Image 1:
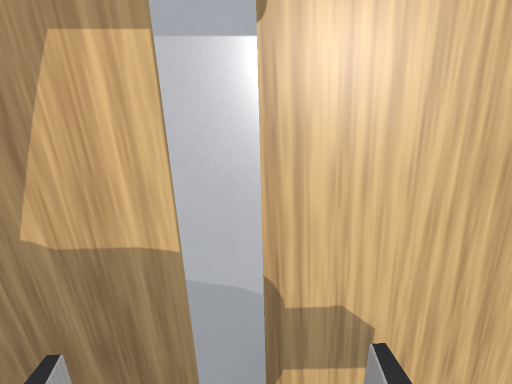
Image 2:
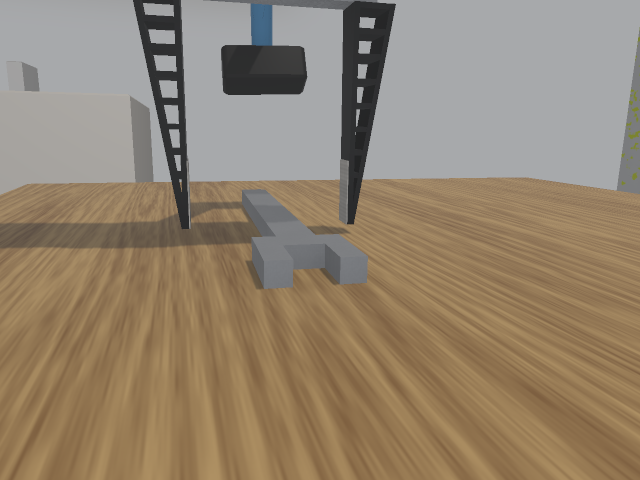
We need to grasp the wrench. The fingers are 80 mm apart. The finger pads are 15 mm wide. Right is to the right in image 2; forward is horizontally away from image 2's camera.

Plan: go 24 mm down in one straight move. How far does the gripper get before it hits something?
About 6 mm
